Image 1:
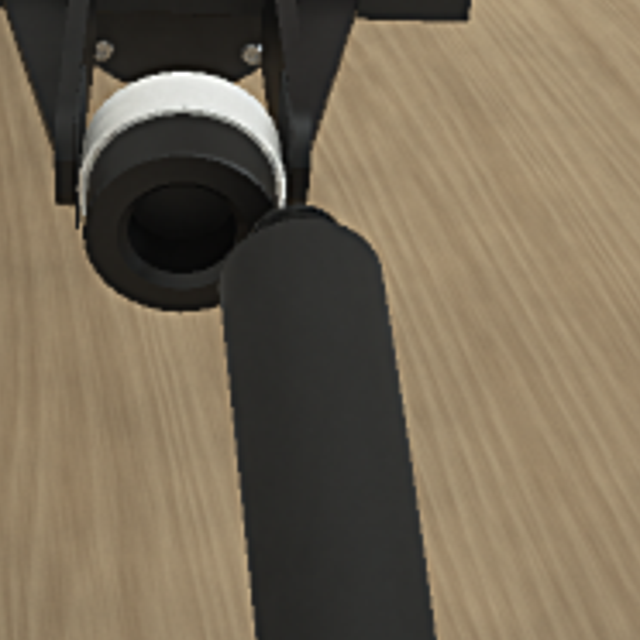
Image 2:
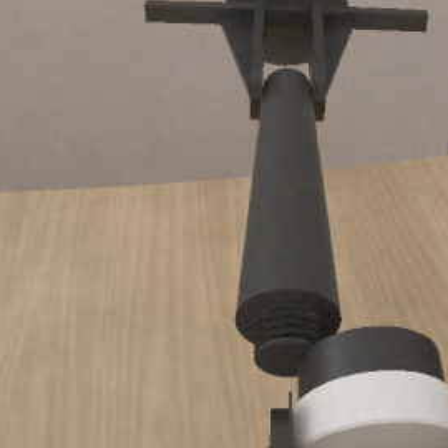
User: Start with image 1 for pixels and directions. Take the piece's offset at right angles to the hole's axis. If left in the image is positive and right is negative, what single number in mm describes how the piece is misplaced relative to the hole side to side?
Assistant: -18 mm
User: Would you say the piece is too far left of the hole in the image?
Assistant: No
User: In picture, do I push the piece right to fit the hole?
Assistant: No
